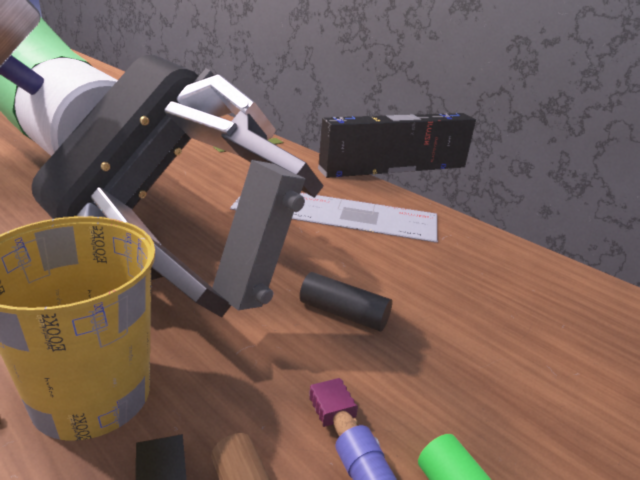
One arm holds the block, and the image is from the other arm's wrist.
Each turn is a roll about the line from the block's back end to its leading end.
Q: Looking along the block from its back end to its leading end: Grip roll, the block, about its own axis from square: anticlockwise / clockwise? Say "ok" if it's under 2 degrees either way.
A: Clockwise
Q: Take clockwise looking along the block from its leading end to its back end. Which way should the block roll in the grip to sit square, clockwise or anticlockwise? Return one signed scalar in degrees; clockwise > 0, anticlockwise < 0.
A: +28
